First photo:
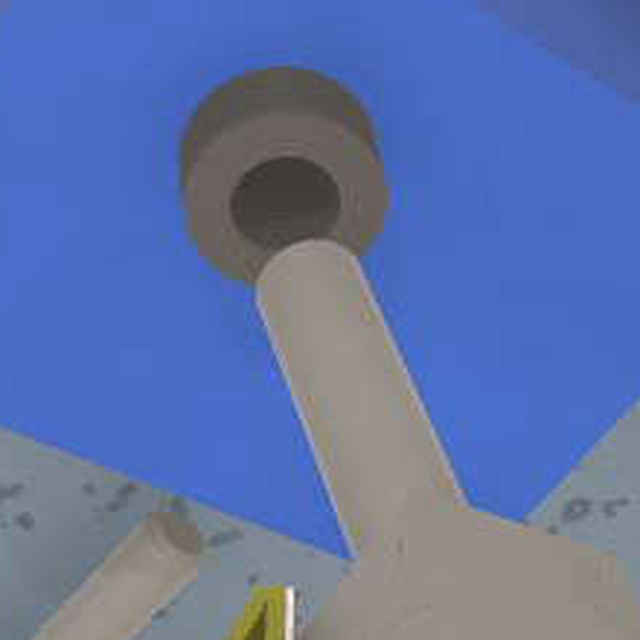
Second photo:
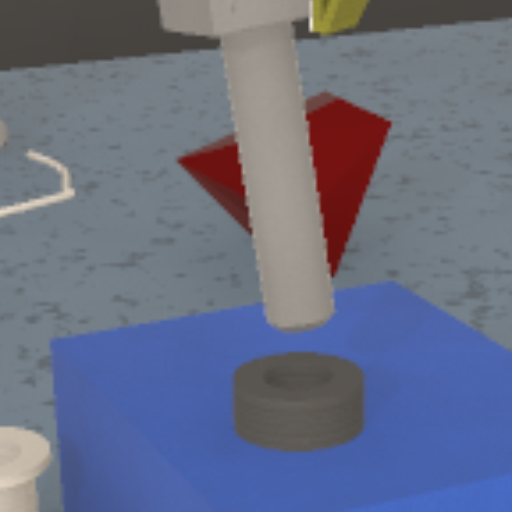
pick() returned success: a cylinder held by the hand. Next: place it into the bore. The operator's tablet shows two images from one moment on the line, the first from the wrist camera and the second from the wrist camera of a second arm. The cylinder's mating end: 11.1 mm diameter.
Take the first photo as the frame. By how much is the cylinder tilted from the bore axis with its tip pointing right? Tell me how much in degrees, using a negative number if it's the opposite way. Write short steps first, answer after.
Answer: Tip at (305, 278)
30 mm back along its center line: (384, 468)
If it were straight, that would be at (337, 480)
The difference has a component of 47.9 px right
At about 10.96 px/mm, that's 47.9 / 10.96 = 4.4 mm
Its back end leans asin(4.4 / 30) = 8° that way, so its tip points left
Answer: -8
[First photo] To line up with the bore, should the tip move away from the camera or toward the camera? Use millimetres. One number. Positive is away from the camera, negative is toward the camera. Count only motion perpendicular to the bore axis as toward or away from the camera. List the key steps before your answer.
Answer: The first photo: tip at (305, 278), bore at (285, 205)
The second photo: tip at (302, 324), bore at (298, 375)
Let g be the gap along the axis, d the offset away from the first photo's camera, and s the offset to the right in the first photo
s ≈ 0.9 mm
In the first photo it looks 7.4 mm out along the axis: 0.57 g + 0.82 d = 7.4
In the second photo it looks 8.3 mm out along the axis: 0.93 g + 0.33 d + 0.16 s = 8.3
Solving: g = 7.4 mm, d = 3.9 mm
Answer: -3.9
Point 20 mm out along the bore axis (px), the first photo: (304, 328)
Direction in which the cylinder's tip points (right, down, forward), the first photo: [-0.26, -0.73, 0.63]
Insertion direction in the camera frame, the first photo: [-0.12, -0.77, 0.63]
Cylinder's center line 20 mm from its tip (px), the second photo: (283, 203)
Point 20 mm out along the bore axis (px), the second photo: (295, 256)
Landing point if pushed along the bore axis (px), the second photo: (303, 367)
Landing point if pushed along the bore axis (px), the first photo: (298, 235)
